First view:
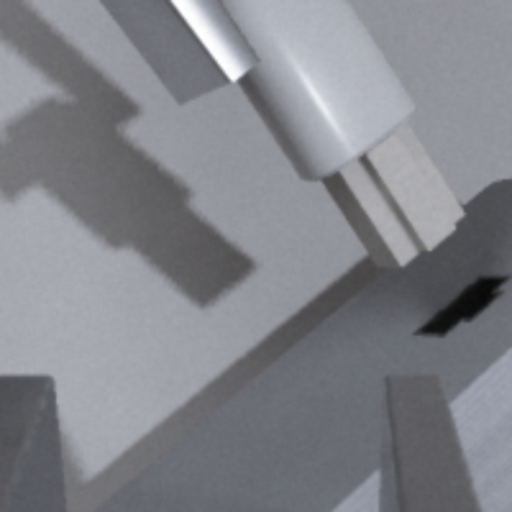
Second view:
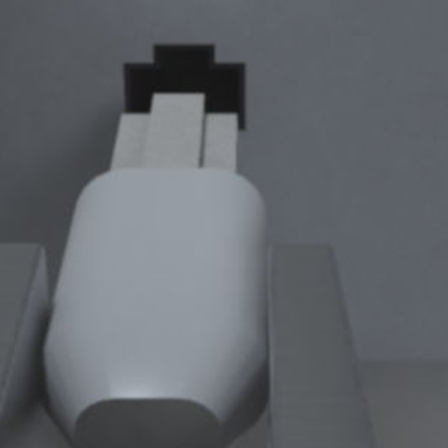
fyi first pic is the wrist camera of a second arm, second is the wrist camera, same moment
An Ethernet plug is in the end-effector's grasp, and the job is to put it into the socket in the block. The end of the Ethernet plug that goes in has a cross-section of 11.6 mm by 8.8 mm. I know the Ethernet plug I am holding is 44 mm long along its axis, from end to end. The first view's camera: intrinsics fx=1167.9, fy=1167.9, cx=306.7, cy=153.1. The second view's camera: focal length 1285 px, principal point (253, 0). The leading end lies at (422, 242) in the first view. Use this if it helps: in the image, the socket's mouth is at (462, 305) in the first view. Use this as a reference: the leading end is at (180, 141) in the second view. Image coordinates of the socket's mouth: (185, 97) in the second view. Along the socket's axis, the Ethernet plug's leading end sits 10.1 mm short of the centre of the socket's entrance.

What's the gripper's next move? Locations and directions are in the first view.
It's lined up and straight, so slide it straight in.

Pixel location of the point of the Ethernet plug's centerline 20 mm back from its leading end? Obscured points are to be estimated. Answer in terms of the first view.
(339, 113)

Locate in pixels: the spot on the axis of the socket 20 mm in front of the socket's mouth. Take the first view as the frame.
(381, 179)

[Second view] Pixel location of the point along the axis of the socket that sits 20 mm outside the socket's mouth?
(174, 192)

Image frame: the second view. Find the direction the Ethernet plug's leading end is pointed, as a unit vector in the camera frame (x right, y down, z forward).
[0.00, -0.38, 0.92]

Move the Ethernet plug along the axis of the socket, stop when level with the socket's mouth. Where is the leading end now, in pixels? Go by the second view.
(185, 97)

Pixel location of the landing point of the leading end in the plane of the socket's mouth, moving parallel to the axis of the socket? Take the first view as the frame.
(462, 305)
